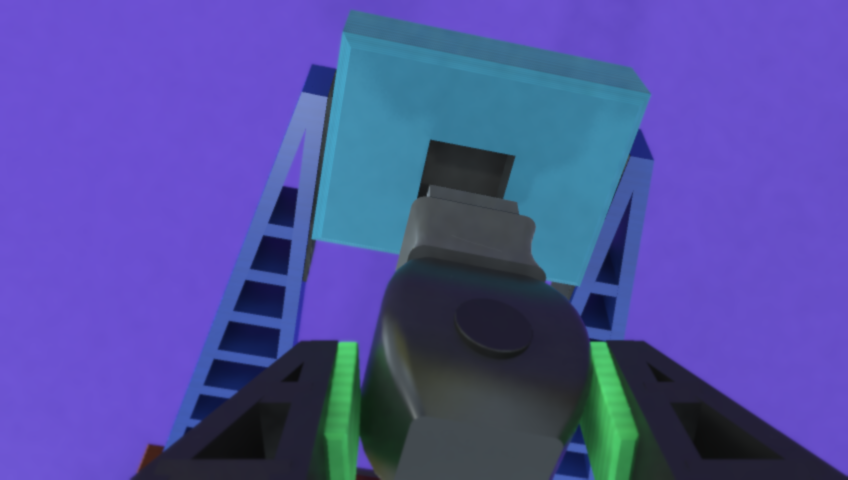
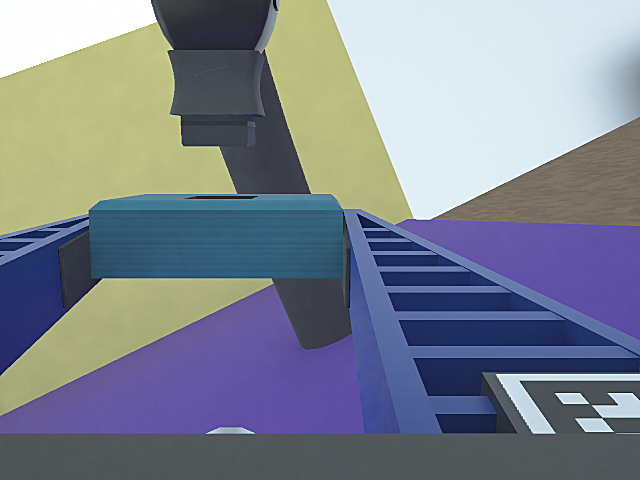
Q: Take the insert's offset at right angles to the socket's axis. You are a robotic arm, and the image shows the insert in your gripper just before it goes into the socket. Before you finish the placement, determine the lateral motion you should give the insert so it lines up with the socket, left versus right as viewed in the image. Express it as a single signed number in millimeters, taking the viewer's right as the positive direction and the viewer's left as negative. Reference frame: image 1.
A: +0.7 mm
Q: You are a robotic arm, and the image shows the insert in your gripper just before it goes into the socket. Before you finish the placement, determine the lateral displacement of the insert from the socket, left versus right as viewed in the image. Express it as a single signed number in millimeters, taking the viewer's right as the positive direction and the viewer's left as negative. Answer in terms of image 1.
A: -0.7 mm
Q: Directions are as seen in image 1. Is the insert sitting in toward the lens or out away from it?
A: out
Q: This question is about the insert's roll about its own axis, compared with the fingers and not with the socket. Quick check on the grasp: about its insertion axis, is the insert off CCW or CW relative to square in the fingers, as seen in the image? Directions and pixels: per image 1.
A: CW
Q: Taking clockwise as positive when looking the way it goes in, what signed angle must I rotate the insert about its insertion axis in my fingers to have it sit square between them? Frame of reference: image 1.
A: -12°
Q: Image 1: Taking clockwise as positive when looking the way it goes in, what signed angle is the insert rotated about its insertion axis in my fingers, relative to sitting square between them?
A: 12°
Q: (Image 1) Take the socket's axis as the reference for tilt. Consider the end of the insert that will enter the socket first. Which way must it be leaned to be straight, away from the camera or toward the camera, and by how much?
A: Away from the camera, 2°
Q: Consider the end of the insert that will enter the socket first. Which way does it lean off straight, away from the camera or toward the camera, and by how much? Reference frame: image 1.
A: Toward the camera, 2°
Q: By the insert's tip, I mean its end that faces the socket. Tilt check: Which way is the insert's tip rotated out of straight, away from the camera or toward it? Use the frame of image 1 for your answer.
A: The tip is rotated 2° toward the camera.
